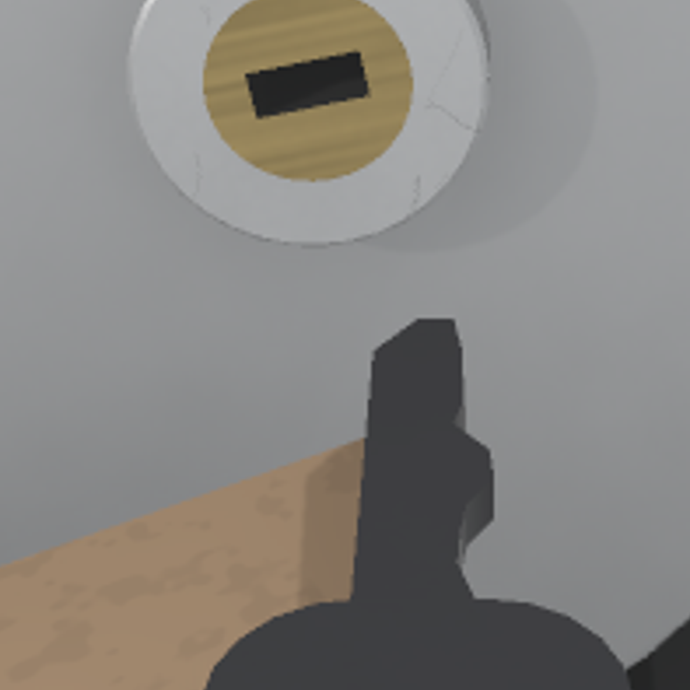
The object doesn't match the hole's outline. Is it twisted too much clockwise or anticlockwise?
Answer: clockwise

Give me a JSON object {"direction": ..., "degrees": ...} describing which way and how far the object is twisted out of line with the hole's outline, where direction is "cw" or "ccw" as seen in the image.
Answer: {"direction": "cw", "degrees": 12.4}

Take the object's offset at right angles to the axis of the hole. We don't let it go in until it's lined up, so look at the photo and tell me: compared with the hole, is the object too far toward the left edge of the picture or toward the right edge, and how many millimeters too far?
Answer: Toward the right edge, 9 mm

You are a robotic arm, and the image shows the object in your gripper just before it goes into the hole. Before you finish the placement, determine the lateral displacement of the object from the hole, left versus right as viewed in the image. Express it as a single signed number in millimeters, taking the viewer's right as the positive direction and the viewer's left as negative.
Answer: +9 mm

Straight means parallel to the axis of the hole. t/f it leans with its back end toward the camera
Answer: false

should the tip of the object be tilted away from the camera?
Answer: yes

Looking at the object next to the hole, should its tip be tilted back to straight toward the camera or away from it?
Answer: Its tip should be tilted back away from the camera.

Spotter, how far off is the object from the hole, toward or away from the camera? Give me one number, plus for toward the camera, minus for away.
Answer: -7 mm

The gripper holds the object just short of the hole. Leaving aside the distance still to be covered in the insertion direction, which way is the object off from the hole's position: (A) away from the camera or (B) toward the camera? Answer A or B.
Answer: A

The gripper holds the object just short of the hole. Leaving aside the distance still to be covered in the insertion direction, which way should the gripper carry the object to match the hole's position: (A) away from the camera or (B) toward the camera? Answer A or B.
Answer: B
